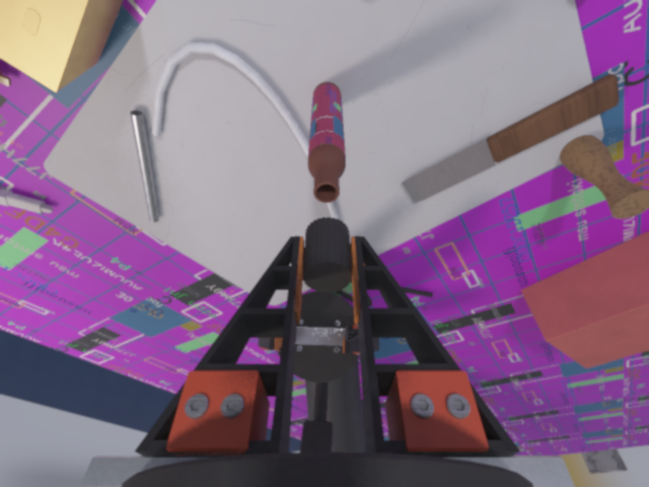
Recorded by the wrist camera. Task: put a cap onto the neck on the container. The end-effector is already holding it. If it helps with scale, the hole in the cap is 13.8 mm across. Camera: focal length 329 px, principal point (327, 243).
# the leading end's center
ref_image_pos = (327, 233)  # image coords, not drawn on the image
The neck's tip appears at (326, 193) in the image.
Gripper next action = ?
It's lined up and straight, so slide it straight on.
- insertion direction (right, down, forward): [0.00, -0.72, 0.69]
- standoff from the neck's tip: 26.6 mm
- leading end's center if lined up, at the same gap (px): (326, 233)
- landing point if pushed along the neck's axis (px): (327, 192)
